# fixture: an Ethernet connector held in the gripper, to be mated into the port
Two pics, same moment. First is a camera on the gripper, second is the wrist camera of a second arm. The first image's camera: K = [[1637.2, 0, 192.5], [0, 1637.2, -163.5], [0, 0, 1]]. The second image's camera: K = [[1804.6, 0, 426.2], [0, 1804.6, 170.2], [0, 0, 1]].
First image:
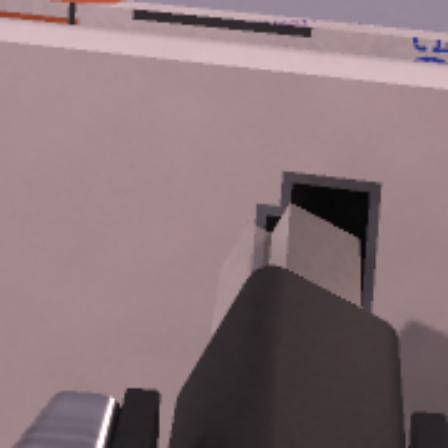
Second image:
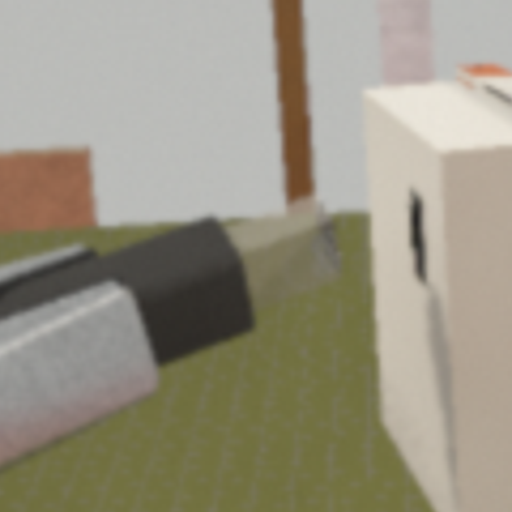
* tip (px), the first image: (292, 273)
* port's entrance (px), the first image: (326, 253)
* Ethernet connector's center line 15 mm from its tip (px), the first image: (286, 370)
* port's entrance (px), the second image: (419, 237)
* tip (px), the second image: (329, 236)
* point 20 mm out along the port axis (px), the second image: (286, 251)
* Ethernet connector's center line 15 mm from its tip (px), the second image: (235, 271)
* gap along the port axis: 13.3 mm
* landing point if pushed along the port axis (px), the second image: (417, 227)
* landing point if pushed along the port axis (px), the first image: (315, 237)
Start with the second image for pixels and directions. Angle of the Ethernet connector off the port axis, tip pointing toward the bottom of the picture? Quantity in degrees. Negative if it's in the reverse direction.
-14.6
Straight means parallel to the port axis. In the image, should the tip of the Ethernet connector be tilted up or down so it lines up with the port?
down
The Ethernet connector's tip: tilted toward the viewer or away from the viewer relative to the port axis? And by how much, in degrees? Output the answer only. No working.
5.5 degrees away
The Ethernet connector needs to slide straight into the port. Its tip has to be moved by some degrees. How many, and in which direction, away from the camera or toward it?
5.5 degrees, toward the camera.
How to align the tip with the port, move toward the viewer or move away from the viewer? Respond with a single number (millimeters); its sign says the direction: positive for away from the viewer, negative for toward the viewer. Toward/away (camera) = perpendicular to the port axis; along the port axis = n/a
-0.7
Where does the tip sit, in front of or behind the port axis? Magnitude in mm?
0.7 mm behind
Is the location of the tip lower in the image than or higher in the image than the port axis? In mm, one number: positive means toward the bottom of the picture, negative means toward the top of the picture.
-1.6
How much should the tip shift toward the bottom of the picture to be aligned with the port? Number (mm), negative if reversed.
1.6
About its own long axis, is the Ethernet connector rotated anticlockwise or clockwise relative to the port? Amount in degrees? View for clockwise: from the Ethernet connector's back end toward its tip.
25.5 degrees clockwise
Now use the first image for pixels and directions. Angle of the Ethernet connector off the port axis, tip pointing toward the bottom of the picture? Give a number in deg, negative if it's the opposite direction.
-13.5
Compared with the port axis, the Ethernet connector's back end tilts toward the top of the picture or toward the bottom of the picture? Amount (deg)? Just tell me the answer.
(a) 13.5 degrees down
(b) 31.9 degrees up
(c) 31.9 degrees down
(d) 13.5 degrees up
a
